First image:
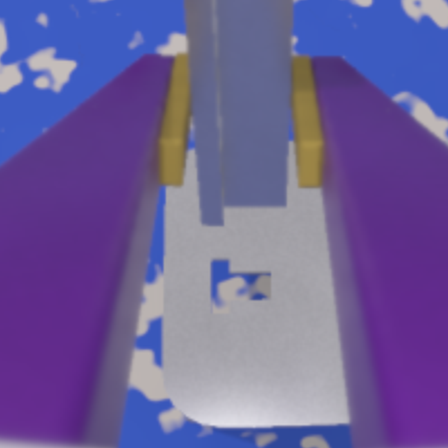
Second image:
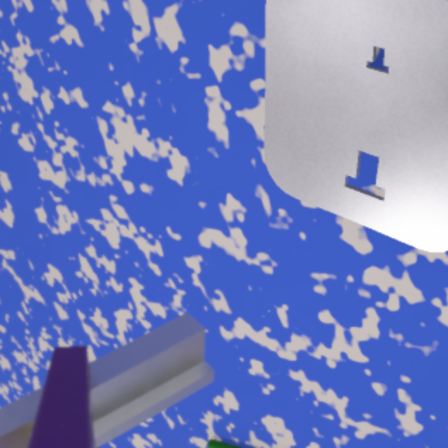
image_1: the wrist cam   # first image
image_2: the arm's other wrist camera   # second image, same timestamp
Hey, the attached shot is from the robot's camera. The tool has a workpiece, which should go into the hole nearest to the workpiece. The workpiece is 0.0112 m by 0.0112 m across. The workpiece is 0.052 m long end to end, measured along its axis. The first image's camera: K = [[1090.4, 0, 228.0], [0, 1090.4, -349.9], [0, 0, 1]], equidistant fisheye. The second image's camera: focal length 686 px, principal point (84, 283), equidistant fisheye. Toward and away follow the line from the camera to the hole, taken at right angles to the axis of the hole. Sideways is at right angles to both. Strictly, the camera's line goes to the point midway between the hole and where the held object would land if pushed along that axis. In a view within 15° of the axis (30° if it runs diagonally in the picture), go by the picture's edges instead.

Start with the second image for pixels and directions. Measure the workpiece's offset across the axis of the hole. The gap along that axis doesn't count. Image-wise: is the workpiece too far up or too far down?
Too far down
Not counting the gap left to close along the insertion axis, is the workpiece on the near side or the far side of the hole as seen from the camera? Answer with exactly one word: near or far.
near
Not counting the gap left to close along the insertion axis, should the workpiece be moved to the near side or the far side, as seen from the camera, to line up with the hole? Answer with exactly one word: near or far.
far
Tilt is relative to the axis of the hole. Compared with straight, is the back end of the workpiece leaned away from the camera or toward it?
Away from the camera
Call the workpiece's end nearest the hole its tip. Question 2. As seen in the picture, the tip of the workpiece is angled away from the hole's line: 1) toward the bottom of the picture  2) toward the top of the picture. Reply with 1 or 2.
1
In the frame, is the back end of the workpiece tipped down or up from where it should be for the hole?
up
